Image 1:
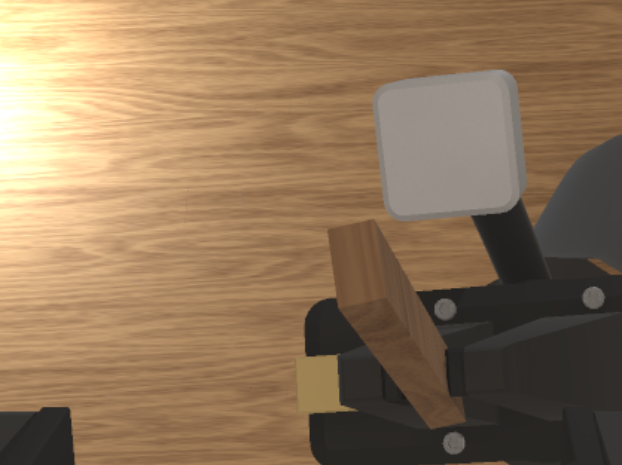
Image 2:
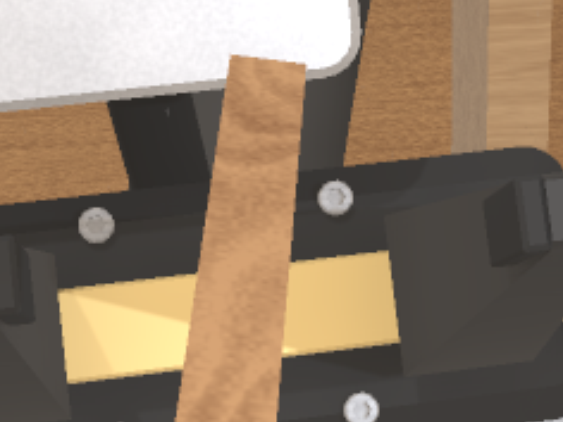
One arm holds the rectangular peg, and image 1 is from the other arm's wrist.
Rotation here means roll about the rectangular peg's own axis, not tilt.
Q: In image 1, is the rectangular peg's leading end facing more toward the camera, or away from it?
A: toward
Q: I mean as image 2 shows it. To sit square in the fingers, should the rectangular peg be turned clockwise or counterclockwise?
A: counterclockwise
